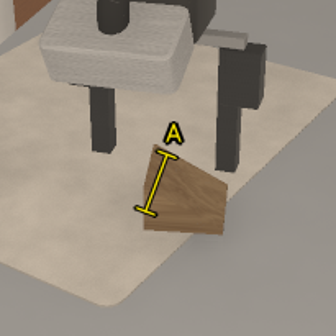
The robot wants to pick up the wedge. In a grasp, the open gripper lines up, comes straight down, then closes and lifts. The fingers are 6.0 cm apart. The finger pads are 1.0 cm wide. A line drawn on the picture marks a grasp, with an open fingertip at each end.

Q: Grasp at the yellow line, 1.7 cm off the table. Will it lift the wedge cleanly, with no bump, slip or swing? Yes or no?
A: Yes
